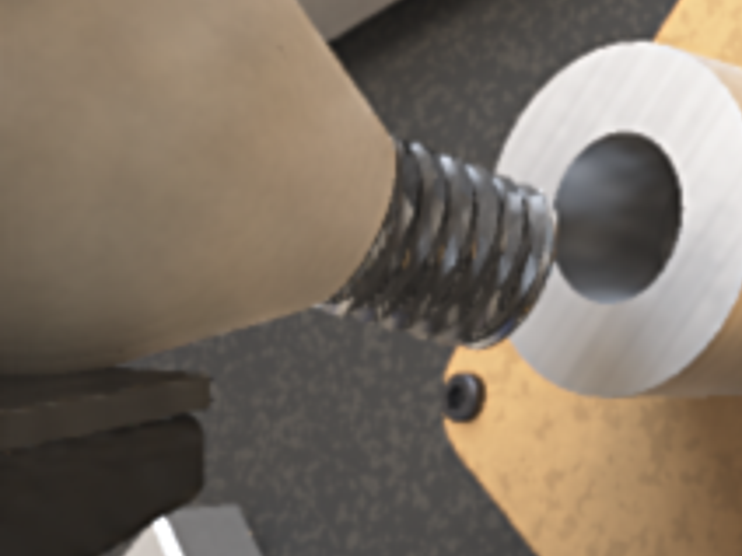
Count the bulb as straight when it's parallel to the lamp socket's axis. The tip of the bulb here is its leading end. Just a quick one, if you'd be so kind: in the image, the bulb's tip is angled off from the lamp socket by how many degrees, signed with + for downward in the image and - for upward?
+11.6°
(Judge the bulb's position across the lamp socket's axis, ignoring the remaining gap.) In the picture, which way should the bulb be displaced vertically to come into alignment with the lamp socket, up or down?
Up
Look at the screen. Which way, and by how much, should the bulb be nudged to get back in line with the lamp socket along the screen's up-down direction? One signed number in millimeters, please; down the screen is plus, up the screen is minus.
-4.6 mm
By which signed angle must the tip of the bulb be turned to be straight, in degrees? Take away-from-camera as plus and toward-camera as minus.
+11.4°
